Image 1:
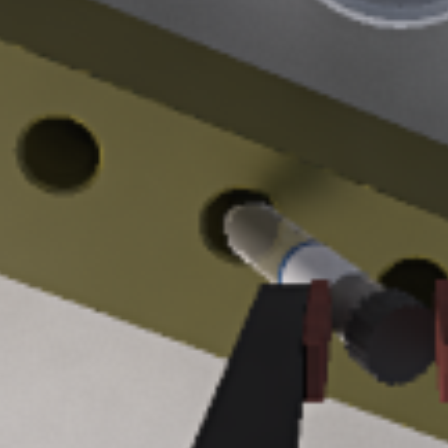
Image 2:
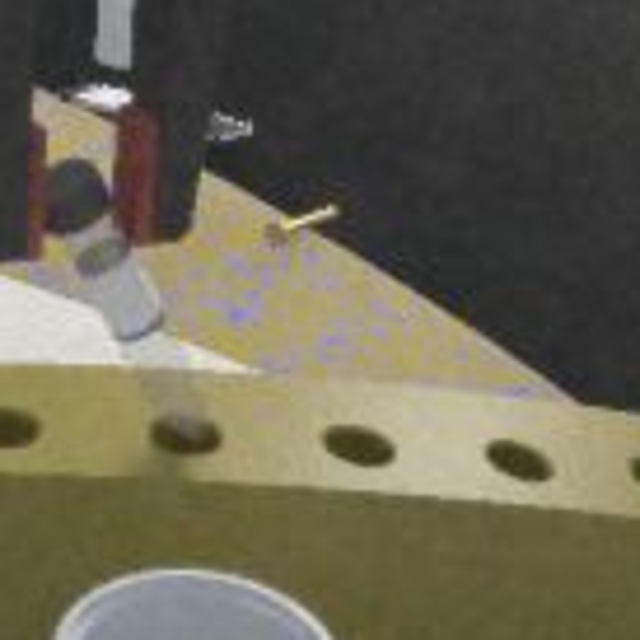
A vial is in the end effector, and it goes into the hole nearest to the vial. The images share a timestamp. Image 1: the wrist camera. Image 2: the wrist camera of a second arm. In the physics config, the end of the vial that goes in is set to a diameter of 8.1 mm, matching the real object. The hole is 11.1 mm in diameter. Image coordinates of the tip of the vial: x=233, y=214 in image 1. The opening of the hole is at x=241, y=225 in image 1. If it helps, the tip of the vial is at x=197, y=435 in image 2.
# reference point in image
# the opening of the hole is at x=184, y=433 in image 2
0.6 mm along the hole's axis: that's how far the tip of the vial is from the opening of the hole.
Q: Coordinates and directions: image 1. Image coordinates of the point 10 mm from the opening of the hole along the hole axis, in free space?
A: x=233, y=251
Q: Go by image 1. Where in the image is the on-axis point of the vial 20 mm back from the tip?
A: x=292, y=260
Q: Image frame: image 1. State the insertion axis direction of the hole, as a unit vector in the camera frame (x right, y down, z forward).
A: [0.00, -0.36, 0.93]
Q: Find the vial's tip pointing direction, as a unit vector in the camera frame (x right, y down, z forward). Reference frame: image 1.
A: [-0.49, -0.31, 0.82]
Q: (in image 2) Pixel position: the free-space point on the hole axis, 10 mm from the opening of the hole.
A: x=190, y=377
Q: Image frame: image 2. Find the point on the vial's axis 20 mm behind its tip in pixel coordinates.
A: x=148, y=343
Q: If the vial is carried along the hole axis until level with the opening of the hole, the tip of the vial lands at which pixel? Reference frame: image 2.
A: x=196, y=439
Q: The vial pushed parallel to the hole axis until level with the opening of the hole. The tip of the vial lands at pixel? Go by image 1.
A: x=234, y=212
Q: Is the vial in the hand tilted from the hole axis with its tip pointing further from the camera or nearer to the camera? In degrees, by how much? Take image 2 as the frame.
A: 17.0° further
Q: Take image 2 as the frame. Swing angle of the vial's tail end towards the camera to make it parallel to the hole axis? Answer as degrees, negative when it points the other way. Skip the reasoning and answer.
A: -17.0
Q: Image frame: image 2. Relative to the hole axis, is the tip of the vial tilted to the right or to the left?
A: Right
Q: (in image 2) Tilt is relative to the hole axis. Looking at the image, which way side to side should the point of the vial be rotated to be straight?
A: Left
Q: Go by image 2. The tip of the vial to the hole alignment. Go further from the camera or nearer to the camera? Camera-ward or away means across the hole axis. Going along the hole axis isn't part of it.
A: Further
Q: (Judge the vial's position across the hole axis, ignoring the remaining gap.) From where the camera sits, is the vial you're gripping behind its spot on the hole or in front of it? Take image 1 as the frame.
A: In front
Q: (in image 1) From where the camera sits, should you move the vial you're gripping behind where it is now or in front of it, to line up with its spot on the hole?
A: Behind
